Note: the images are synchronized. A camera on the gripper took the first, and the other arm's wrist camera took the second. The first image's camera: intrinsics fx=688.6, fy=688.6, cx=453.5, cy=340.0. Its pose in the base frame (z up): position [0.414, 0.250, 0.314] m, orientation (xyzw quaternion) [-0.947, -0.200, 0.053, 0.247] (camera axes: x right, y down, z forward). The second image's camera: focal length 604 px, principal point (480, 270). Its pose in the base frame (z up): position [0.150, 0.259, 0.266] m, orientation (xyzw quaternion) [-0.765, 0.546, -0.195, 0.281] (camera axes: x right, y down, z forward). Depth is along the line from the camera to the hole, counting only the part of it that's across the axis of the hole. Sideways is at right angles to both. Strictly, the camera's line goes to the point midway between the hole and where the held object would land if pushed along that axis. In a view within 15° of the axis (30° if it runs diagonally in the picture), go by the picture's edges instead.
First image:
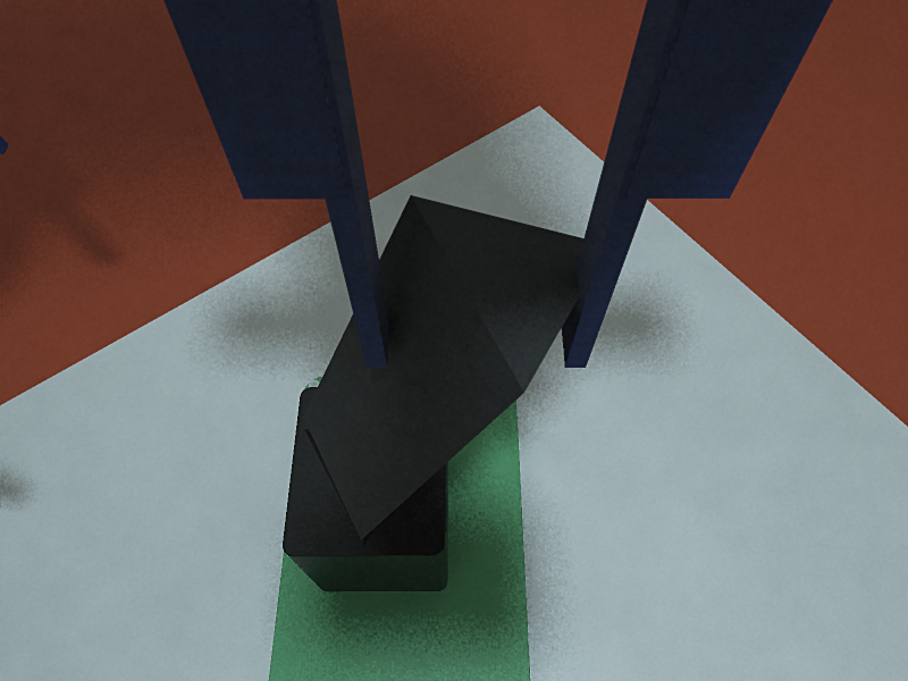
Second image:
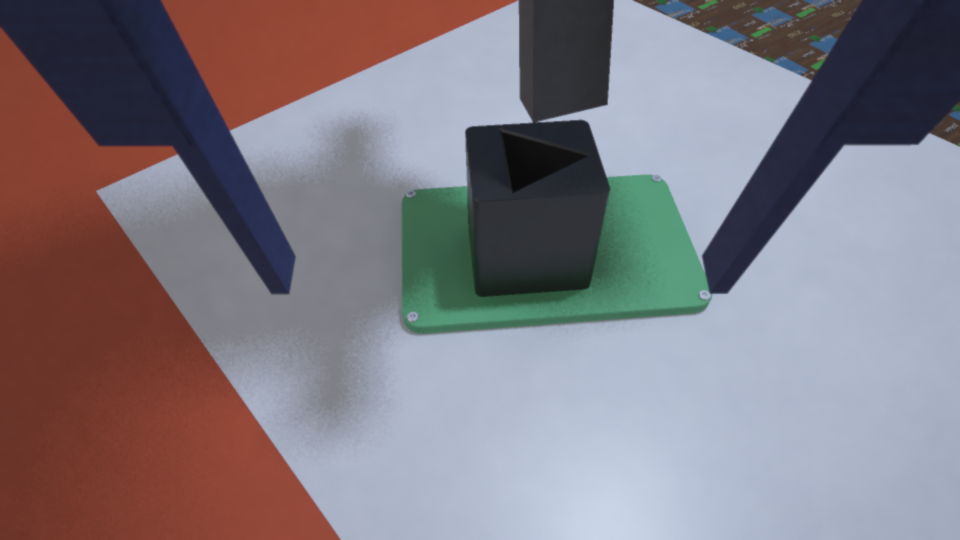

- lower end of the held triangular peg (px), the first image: (365, 461)
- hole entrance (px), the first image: (368, 466)
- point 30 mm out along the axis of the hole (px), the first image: (357, 432)
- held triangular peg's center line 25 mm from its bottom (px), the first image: (389, 432)
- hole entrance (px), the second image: (534, 157)
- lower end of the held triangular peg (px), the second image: (553, 108)
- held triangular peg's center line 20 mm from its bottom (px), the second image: (554, 58)
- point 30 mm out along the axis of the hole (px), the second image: (538, 99)
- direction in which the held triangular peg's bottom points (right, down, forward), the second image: [0.04, 0.87, 0.49]
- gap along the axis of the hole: 23.8 mm
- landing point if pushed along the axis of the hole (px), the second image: (548, 153)
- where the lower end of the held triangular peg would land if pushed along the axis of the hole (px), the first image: (374, 486)
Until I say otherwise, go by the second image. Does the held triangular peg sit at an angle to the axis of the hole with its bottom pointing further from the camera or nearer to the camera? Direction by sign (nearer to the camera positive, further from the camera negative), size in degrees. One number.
21
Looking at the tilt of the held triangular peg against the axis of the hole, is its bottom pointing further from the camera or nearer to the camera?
nearer
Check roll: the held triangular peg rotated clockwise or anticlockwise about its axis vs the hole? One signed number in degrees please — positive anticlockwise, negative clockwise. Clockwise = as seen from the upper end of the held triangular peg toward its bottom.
0
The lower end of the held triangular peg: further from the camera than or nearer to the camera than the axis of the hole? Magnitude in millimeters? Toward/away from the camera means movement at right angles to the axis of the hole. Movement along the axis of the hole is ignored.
3.5 mm further
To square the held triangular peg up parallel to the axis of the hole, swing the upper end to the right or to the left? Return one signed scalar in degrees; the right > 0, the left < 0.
4
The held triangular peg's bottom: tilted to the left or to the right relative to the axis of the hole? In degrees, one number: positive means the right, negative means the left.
4
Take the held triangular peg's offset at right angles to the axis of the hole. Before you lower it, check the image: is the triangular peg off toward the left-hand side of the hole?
No
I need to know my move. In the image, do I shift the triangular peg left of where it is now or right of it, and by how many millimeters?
Left of it, 6.3 mm
